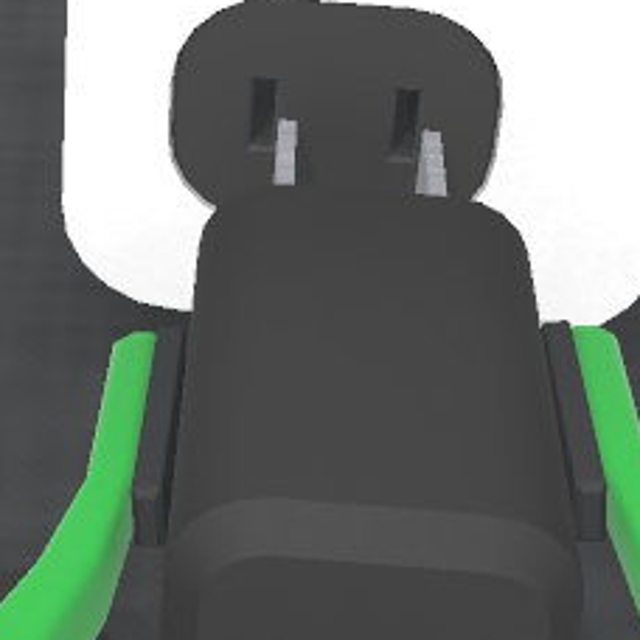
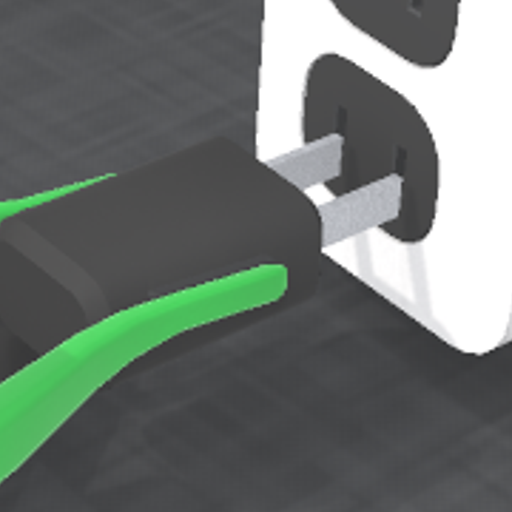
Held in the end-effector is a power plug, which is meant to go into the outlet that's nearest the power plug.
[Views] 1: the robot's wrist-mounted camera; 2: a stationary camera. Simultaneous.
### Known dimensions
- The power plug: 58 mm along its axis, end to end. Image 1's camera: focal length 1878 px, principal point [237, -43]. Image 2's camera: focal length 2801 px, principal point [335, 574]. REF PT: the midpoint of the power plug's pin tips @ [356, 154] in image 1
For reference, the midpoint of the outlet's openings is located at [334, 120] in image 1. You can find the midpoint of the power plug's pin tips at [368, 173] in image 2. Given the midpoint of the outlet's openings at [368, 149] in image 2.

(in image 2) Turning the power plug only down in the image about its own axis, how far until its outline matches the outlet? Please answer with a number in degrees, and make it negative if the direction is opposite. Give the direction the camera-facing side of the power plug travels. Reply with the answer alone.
0
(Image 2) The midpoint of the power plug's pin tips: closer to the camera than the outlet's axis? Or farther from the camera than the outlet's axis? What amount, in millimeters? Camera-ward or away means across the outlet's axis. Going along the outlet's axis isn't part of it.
Closer, 0.1 mm
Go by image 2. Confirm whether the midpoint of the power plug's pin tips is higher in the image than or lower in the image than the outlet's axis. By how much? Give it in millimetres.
Lower, 3.2 mm
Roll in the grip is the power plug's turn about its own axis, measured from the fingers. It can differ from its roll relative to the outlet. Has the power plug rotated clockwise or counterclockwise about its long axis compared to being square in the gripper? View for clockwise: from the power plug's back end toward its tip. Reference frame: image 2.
Clockwise
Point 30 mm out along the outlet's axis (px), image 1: [333, 326]
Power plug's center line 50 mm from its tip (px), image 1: [367, 561]
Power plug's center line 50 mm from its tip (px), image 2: [85, 291]
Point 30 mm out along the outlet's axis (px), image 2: [202, 216]
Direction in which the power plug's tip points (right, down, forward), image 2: [0.75, -0.39, 0.53]
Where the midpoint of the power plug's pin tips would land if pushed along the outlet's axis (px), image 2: [376, 170]
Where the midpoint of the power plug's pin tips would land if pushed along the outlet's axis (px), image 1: [356, 144]
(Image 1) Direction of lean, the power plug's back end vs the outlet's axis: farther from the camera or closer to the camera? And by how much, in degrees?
0°
